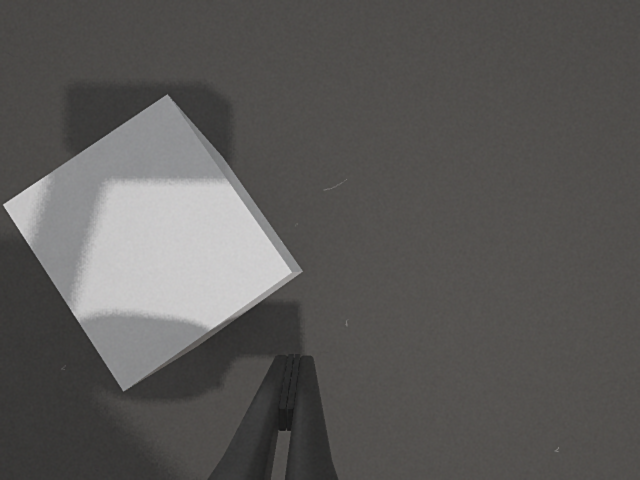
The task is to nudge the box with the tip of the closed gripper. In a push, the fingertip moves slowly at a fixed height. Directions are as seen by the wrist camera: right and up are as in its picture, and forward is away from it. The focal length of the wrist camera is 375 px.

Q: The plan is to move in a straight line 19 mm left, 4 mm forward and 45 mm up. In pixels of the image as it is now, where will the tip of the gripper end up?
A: [247, 246]

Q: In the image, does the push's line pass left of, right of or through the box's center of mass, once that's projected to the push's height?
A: Right of it

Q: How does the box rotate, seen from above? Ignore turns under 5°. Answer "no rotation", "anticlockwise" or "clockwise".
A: anticlockwise
